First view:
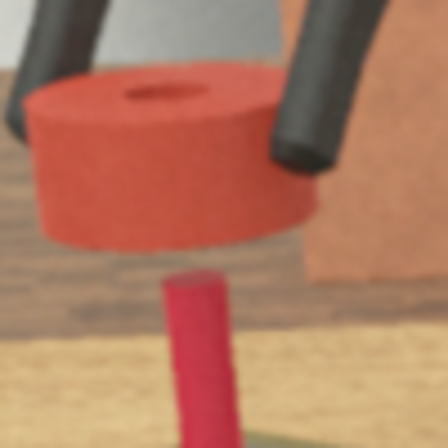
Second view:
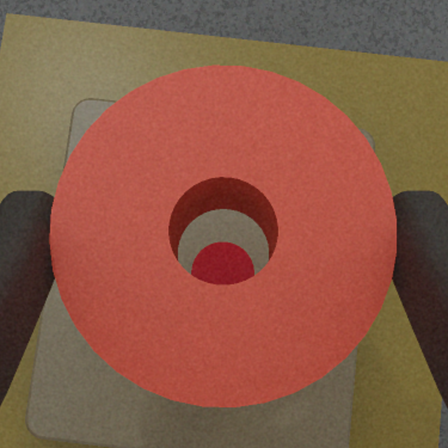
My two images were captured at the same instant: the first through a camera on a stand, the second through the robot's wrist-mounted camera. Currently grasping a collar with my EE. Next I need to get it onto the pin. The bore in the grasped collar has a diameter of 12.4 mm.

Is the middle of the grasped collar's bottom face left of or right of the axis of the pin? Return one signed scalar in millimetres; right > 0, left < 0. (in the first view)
-1

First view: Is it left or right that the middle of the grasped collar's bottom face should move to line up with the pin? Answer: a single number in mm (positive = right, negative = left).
1

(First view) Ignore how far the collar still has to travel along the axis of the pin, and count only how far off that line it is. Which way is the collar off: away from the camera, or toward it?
toward

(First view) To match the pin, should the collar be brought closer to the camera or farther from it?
Farther
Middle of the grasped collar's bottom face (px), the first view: x=180, y=218
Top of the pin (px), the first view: x=194, y=277
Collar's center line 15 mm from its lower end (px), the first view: x=169, y=113
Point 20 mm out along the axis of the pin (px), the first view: x=179, y=139
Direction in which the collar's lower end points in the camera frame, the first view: [0.04, 0.93, 0.37]
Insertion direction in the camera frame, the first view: [0.04, 0.93, 0.37]
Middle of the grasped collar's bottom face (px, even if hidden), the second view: x=223, y=253
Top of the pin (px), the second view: x=222, y=272
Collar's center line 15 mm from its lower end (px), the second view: x=223, y=235
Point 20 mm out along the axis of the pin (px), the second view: x=222, y=252
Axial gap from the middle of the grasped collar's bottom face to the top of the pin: 9 mm
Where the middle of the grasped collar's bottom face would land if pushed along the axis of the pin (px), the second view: x=223, y=263
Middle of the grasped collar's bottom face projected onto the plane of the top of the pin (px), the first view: x=187, y=280

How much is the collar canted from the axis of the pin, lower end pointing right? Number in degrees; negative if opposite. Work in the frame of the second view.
0
